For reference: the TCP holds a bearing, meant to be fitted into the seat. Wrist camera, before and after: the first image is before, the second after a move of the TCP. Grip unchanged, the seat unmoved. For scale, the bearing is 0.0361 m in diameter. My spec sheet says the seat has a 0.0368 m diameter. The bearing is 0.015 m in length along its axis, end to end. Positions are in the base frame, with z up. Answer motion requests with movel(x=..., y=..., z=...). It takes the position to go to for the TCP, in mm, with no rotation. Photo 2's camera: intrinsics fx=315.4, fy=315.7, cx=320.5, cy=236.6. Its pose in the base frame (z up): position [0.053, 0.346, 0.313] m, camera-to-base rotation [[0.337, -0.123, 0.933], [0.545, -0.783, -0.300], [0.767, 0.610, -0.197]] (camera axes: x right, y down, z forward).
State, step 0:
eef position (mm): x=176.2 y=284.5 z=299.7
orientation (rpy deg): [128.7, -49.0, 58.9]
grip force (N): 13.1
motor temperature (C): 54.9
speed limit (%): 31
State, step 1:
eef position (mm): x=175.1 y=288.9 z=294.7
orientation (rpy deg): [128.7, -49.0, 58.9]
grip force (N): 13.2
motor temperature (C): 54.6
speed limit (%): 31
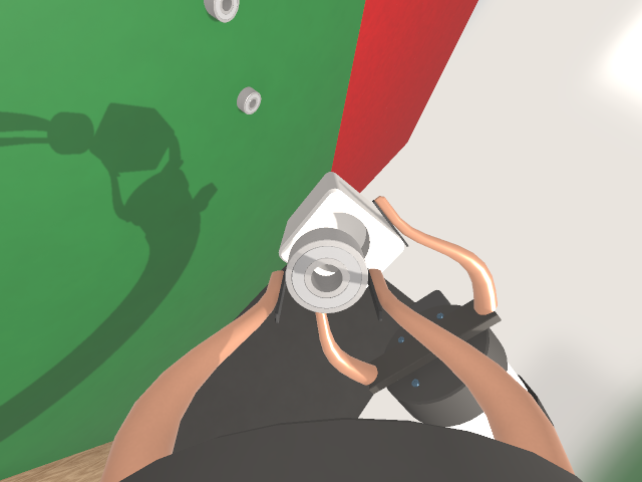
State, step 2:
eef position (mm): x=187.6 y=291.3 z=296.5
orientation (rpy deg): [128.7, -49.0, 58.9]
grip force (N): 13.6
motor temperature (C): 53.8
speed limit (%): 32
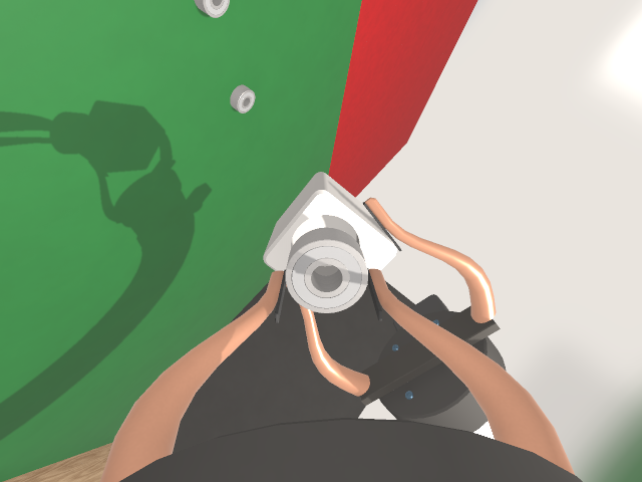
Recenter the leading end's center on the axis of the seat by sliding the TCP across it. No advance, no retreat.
movel(x=187.6, y=291.4, z=296.5)
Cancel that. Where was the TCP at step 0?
x=176.2 y=284.5 z=299.7
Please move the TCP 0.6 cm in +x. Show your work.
Now at x=187.6 y=291.3 z=296.5
Move by x=6.0 y=0.0 z=0.0
x: 187.6 + 6.0 = 193.6
y: 291.3 + 0.0 = 291.3
z: 296.5 + 0.0 = 296.5
Answer: movel(x=193.6, y=291.3, z=296.5)
